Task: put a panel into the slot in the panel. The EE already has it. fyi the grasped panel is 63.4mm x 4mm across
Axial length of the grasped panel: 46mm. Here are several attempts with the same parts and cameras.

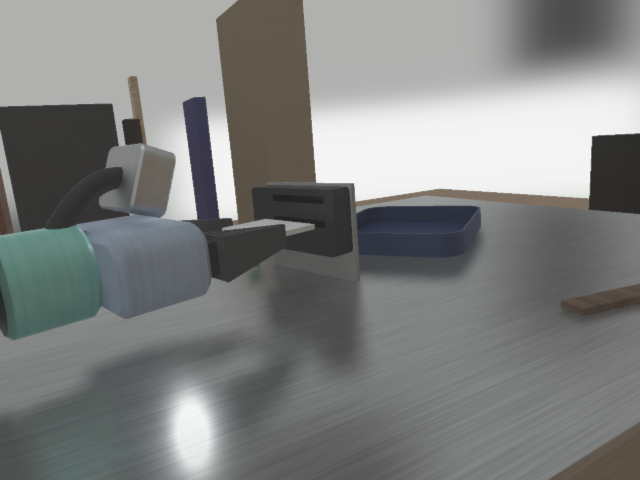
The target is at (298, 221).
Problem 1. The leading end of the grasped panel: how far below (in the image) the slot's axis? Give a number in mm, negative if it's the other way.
0.0
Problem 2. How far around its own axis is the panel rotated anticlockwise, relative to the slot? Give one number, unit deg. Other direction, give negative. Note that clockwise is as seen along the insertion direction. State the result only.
0
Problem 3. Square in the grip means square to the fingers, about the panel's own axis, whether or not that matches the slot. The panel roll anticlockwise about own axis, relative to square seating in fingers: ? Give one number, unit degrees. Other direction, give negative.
0
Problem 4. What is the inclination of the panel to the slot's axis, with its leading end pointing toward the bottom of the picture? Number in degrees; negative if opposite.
0

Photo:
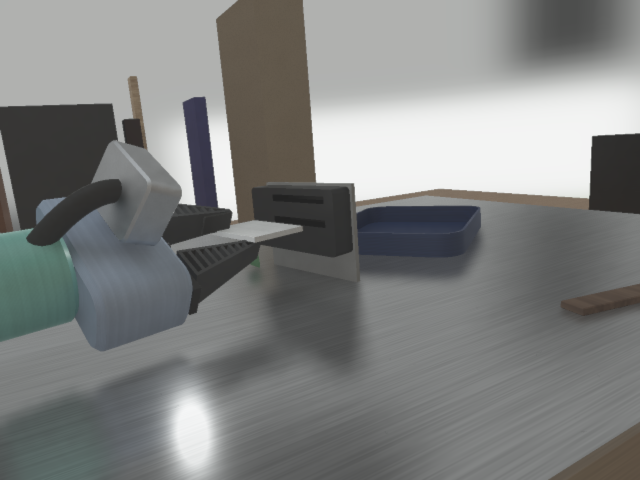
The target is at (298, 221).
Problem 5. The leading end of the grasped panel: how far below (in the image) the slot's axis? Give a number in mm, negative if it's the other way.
-0.8
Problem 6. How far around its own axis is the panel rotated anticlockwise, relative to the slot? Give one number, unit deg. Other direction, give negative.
0
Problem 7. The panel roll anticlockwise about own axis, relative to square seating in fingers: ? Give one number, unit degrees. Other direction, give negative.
29
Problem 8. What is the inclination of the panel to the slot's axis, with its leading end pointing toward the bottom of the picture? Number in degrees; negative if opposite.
0

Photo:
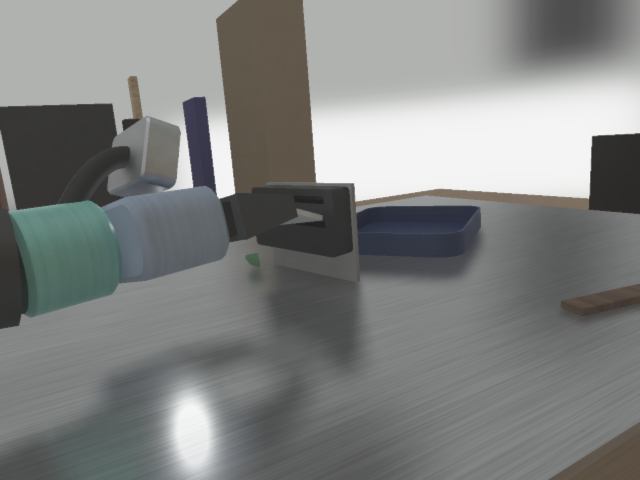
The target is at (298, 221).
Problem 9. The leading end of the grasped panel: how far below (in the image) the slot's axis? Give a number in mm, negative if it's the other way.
-0.8
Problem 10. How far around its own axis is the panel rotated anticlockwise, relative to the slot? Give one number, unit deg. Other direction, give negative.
8
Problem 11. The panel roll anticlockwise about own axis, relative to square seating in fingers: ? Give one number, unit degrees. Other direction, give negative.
-4
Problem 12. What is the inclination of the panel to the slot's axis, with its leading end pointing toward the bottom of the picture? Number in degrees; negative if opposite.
20

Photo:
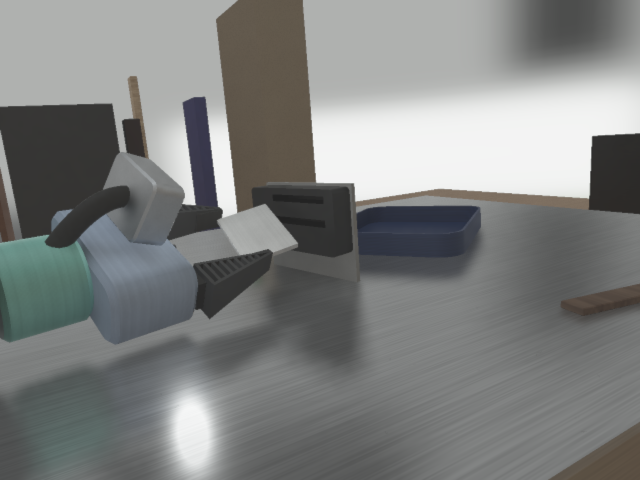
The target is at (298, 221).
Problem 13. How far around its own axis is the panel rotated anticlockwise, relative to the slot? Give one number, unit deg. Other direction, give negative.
-25
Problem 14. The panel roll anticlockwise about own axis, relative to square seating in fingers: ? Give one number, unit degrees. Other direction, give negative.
2
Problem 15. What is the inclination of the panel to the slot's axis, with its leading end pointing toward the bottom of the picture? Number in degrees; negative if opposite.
-6

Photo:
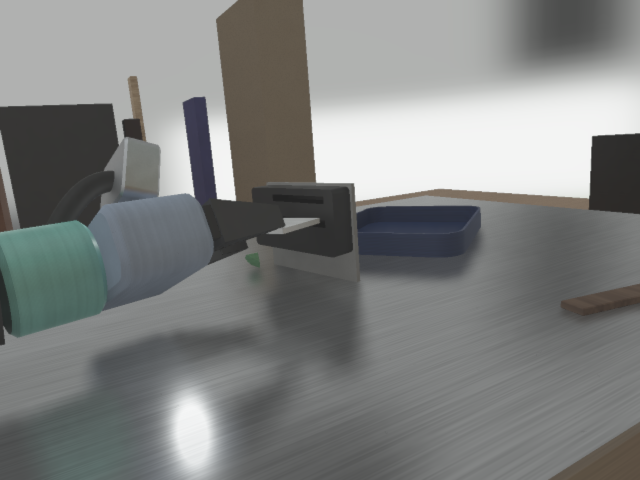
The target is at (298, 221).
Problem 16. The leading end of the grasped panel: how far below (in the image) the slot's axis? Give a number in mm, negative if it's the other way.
-2.5
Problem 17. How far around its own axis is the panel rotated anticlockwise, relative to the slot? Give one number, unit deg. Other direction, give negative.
2
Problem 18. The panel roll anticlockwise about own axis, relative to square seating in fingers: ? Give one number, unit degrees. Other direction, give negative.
-22
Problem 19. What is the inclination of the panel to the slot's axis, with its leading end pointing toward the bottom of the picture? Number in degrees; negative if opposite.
-2

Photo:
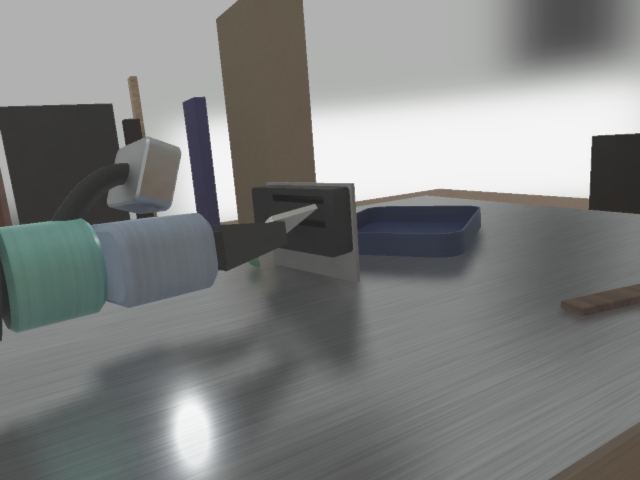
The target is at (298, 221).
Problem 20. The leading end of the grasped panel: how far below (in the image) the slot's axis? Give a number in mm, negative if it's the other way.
1.0
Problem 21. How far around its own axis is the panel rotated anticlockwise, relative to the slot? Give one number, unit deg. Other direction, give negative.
30
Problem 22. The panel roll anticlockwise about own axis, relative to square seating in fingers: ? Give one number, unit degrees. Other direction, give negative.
24
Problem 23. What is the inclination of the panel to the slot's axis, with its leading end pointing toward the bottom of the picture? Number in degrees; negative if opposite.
-3

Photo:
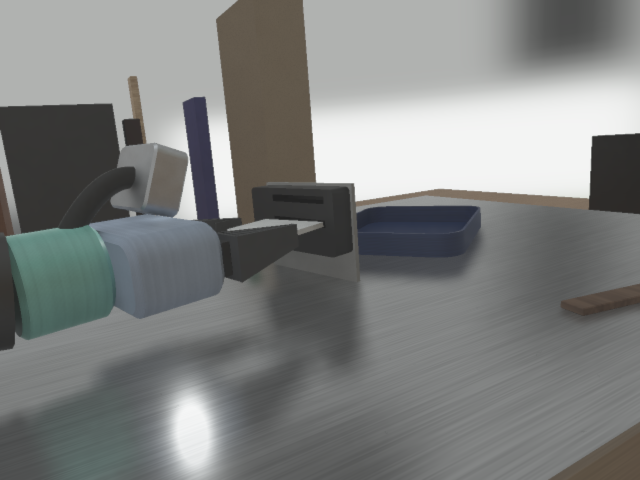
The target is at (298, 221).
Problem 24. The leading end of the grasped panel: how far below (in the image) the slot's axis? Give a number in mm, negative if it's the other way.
0.0
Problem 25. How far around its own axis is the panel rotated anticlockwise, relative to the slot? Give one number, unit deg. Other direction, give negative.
0
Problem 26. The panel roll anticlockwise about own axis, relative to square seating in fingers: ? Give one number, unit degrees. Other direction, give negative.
0
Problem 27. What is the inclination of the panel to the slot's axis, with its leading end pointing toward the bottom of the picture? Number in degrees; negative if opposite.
-2

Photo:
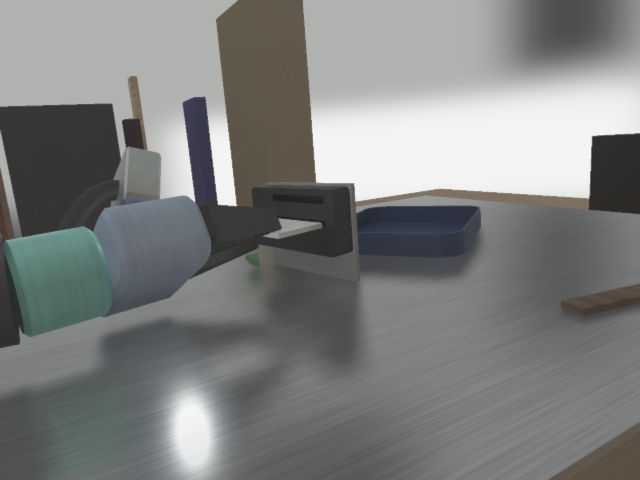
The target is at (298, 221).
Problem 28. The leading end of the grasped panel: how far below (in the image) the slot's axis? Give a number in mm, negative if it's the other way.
0.6
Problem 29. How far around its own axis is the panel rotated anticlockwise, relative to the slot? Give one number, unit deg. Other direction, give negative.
0
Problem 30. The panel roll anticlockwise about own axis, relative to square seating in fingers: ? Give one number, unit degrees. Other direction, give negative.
-28
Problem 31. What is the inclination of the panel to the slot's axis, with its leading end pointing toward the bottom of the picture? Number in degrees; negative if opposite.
0
